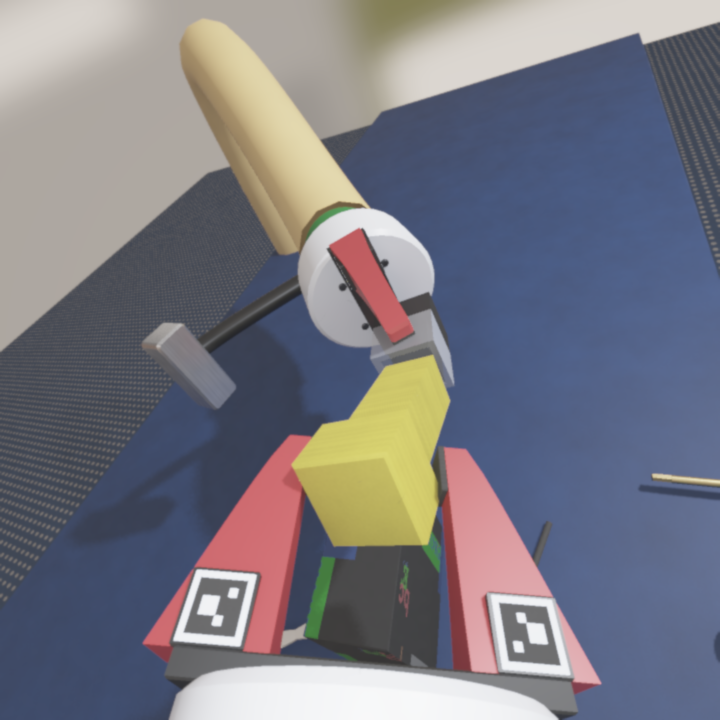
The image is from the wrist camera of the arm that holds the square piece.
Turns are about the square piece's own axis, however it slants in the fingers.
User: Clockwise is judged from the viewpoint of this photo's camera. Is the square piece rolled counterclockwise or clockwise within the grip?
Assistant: counterclockwise
